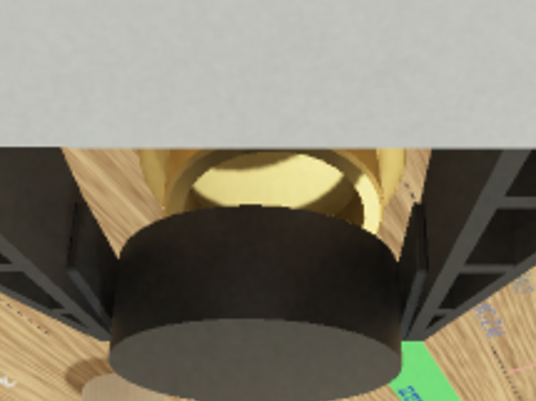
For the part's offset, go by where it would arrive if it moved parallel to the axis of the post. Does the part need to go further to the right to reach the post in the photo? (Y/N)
Y
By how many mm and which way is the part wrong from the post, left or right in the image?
3 mm left
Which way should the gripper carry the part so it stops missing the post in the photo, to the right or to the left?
It should carry it to the right.
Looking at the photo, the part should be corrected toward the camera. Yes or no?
No
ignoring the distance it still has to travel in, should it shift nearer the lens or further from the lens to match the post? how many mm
further from the lens, 10 mm
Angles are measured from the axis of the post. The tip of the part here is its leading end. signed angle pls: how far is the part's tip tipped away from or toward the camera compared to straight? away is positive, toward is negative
-15°
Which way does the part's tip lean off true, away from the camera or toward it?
Toward
